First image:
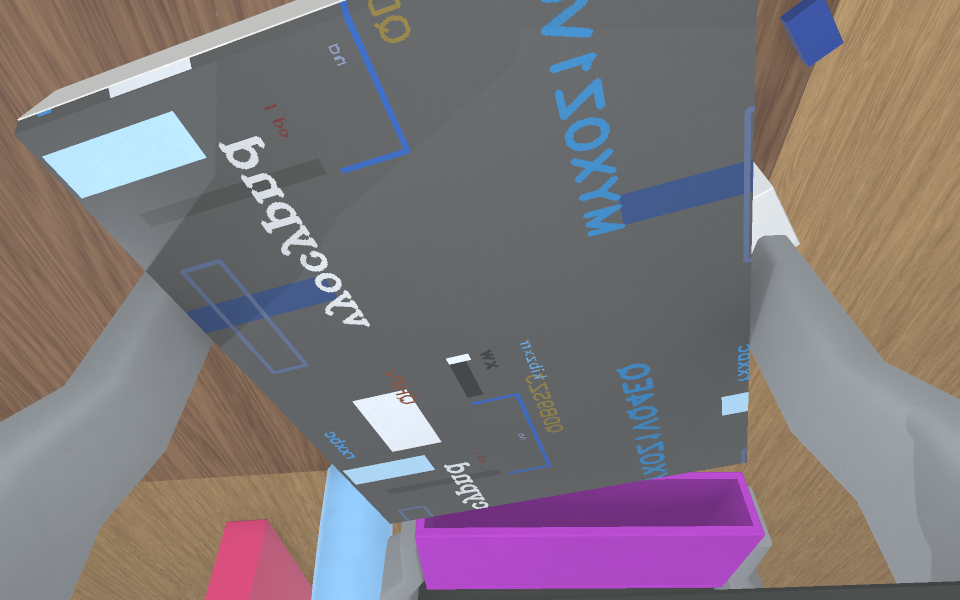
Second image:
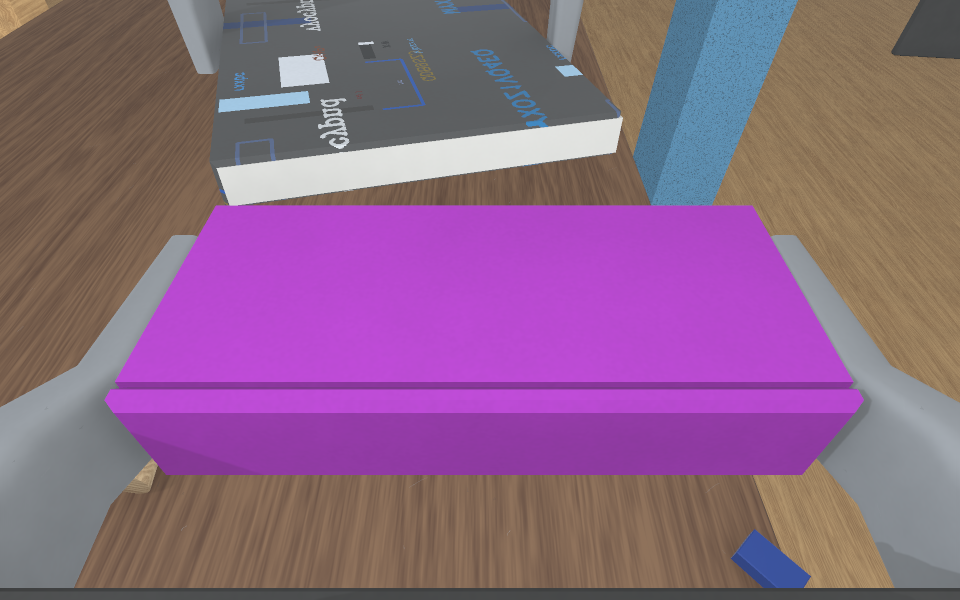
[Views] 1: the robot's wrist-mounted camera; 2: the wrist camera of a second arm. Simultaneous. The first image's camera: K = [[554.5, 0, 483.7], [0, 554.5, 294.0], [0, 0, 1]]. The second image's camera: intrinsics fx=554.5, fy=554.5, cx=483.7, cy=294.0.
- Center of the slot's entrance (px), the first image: (585, 502)
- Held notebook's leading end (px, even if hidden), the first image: (556, 476)
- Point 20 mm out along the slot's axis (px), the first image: (594, 466)
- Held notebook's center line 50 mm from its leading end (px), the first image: (496, 344)
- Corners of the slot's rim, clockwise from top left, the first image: (427, 480), (737, 478), (753, 525), (424, 528)
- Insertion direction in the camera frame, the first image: [0.01, 0.72, 0.70]
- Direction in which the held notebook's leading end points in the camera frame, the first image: [0.30, 0.69, 0.65]
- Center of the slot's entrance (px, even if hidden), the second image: (484, 244)
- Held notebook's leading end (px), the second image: (435, 159)
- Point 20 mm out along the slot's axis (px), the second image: (484, 182)
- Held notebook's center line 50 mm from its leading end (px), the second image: (392, 66)
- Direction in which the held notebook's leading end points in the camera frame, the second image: [0.29, 0.67, -0.69]
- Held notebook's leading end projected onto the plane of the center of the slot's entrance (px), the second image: (427, 226)
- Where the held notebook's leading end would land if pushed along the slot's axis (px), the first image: (549, 517)
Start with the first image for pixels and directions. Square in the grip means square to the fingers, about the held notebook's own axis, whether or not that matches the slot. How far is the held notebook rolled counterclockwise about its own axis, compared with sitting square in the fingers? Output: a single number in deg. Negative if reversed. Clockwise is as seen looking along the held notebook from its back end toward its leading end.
0
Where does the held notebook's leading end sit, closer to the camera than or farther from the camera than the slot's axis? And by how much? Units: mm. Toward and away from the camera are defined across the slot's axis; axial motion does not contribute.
Closer, 6.8 mm
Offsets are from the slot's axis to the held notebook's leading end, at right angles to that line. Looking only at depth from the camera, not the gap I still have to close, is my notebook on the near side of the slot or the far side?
It's on the near side.
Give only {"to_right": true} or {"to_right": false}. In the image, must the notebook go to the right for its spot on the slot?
{"to_right": true}
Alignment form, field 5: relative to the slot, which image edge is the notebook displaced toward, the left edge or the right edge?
Left edge
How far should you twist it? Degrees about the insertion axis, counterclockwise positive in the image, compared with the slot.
-2
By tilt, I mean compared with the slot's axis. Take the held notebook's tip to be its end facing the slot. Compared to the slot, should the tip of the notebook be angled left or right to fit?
Left.
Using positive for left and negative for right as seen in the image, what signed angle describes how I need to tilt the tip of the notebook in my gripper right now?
16°
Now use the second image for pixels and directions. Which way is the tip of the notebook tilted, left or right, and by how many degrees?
Right, 17 degrees
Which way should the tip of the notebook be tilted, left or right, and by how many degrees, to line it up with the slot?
Left, 17 degrees
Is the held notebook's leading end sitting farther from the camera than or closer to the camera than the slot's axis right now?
Closer
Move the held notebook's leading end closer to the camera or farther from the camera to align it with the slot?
Farther
